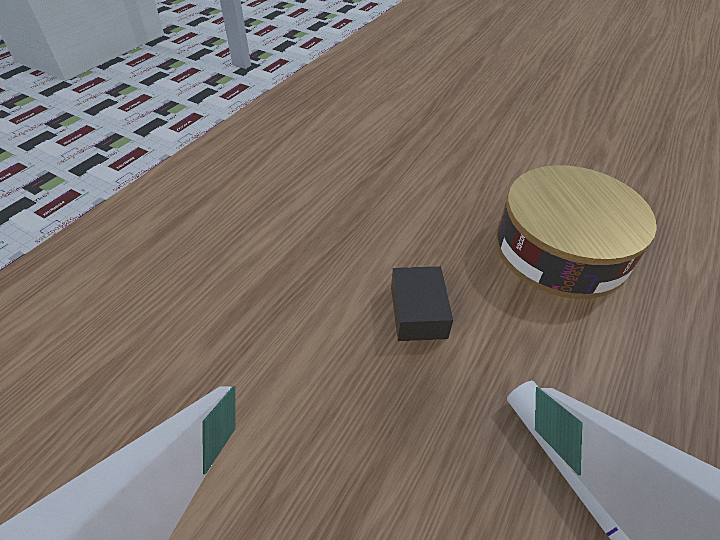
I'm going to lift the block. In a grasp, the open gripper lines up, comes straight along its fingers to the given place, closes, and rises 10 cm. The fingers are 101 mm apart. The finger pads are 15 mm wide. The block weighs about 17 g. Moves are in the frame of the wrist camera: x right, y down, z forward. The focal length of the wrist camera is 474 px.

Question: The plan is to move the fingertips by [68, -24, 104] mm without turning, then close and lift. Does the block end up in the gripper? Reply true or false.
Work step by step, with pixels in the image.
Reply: Open fingertips: [407, 310] and [588, 311]
Their height above the table: 10 mm
Way in: a finger hits the block at [402, 322].
Answer: false

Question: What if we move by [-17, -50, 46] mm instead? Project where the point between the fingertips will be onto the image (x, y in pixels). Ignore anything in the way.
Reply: [339, 262]

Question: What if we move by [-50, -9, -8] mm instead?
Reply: [230, 386]
